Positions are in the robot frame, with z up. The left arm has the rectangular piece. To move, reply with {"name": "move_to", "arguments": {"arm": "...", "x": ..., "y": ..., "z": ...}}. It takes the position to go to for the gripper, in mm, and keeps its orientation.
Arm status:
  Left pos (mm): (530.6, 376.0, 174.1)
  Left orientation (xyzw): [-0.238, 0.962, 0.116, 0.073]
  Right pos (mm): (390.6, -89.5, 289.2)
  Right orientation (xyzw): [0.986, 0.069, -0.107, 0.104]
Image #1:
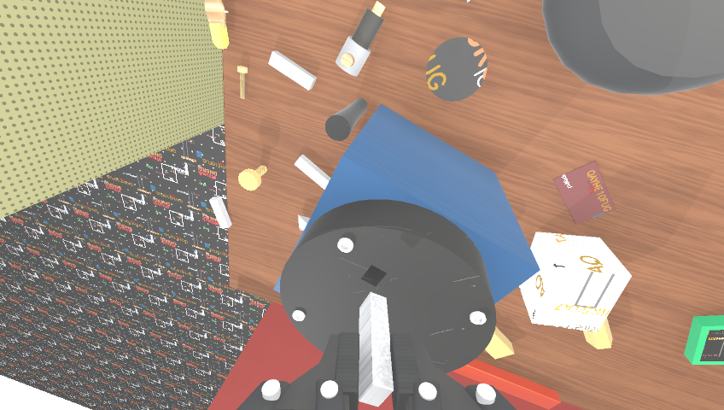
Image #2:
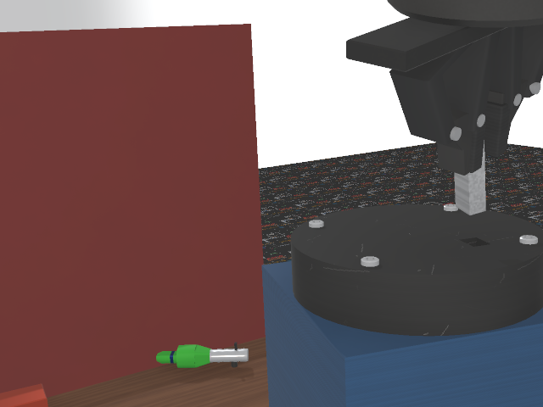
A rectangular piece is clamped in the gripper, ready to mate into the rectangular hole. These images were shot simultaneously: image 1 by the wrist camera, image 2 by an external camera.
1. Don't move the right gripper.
{"name": "move_to", "arguments": {"arm": "right", "x": 390.6, "y": -89.5, "z": 289.2}}

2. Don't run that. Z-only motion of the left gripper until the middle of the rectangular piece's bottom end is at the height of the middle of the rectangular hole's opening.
{"name": "move_to", "arguments": {"arm": "left", "x": 530.6, "y": 376.0, "z": 160.4}}
